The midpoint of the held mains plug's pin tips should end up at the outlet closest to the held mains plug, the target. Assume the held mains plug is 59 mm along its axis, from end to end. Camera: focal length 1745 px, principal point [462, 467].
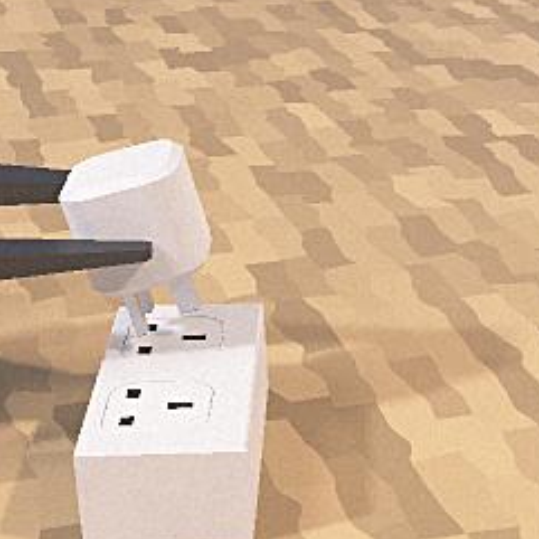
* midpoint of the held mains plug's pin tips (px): [171, 315]
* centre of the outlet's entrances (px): [173, 338]
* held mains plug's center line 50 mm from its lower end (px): [127, 188]
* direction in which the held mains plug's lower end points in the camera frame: [0.24, 0.86, 0.45]
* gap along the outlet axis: 9.2 mm
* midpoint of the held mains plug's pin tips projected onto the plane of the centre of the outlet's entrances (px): [173, 338]

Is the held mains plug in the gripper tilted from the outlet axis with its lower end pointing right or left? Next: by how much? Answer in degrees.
right, 13°

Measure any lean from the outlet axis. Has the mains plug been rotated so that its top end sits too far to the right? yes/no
no
